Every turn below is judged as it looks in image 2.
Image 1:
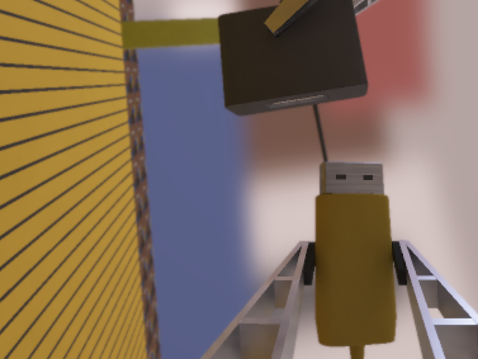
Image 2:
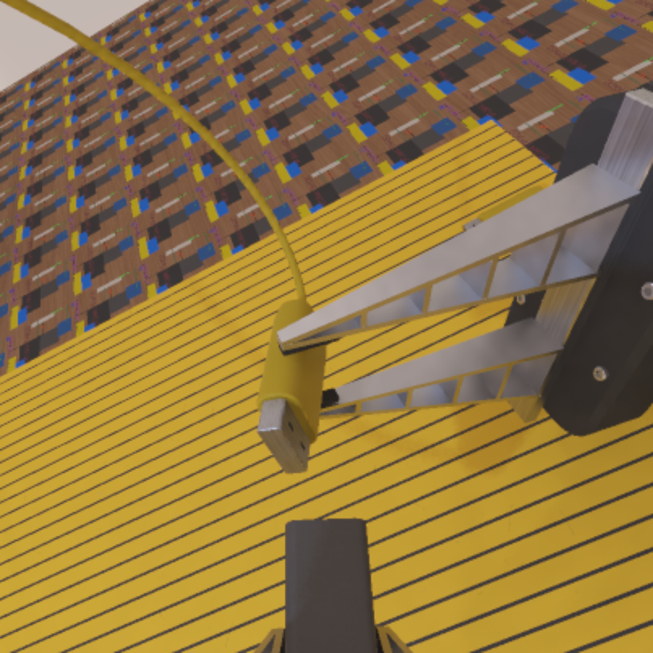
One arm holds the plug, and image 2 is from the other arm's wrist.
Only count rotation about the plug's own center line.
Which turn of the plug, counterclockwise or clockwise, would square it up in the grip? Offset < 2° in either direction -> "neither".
clockwise
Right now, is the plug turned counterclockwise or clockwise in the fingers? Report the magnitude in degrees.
counterclockwise, 17°
